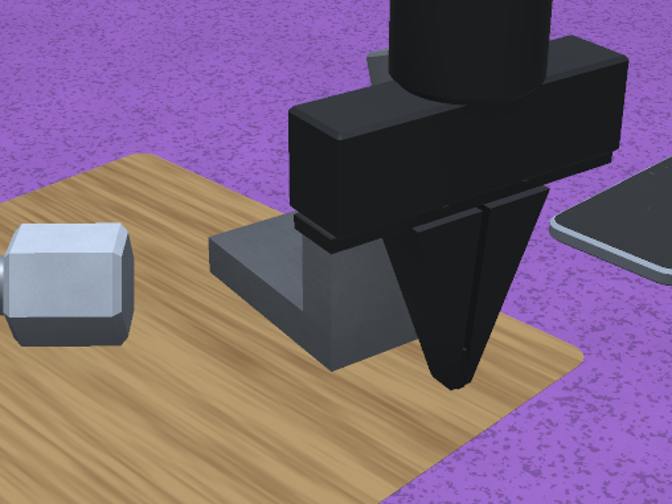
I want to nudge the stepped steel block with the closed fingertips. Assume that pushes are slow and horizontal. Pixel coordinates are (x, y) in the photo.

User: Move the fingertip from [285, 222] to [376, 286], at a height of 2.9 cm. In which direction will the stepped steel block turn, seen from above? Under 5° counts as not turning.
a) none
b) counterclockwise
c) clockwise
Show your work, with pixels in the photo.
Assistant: In the photo, it goes mostly right.
The center of mass is at [329, 278]. Projected to the push's height, it's at [329, 253].
The push's line passes through the center of mass.
Pushing right, through the center of mass, slides it with almost no turn.
Answer: a
